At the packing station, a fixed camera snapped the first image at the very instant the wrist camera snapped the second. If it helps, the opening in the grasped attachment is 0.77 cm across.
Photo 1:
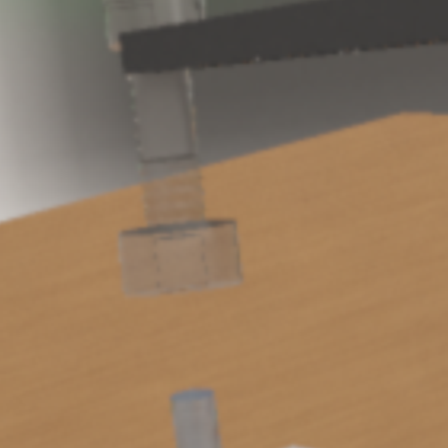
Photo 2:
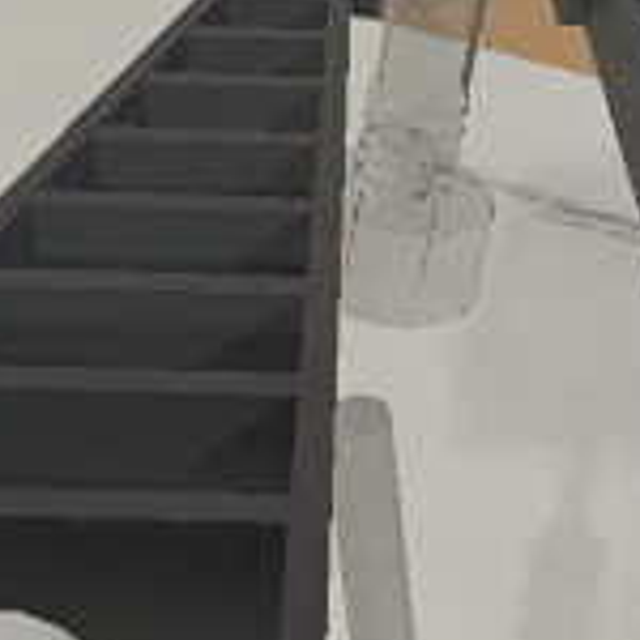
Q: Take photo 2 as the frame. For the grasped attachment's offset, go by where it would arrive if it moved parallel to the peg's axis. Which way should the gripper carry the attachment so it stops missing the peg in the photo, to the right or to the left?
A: It should carry it to the left.
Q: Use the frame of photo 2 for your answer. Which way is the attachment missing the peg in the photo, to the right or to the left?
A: It's missing it to the right.
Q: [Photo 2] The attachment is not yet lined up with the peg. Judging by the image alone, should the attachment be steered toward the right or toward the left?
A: Toward the left
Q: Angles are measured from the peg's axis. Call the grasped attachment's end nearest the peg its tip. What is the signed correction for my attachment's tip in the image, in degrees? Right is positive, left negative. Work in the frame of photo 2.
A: 15.4°
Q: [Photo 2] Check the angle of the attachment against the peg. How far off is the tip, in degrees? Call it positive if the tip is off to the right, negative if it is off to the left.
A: -15.4°
